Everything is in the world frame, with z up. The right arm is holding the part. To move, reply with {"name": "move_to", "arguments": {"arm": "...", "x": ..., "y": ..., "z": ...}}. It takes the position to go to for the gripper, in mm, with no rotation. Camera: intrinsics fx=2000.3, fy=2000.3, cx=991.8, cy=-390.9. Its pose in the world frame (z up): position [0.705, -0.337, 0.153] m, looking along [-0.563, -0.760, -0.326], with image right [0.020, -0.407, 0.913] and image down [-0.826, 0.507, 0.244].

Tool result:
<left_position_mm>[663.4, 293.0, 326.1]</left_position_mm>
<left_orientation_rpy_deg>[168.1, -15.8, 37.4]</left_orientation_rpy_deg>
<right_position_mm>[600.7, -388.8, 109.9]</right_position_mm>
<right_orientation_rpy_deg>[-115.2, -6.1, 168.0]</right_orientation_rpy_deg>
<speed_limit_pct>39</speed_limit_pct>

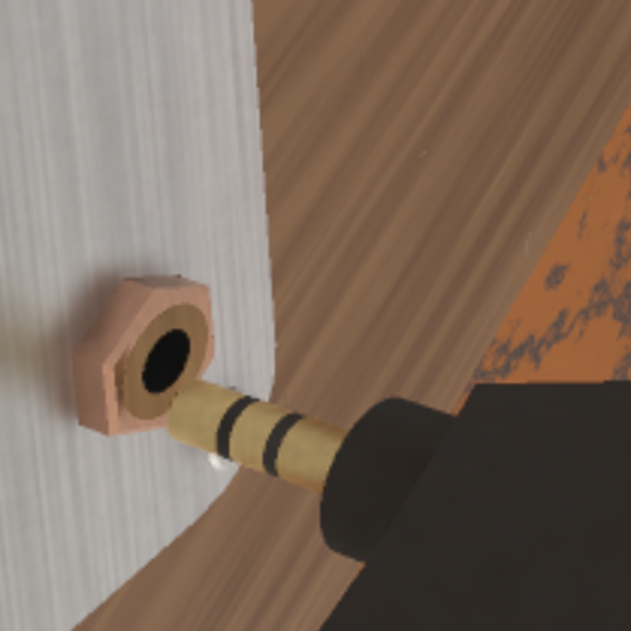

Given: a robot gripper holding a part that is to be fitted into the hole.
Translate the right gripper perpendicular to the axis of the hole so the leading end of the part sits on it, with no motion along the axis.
{"name": "move_to", "arguments": {"arm": "right", "x": 602.3, "y": -390.3, "z": 109.7}}
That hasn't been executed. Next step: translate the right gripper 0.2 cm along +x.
{"name": "move_to", "arguments": {"arm": "right", "x": 602.7, "y": -388.8, "z": 109.9}}
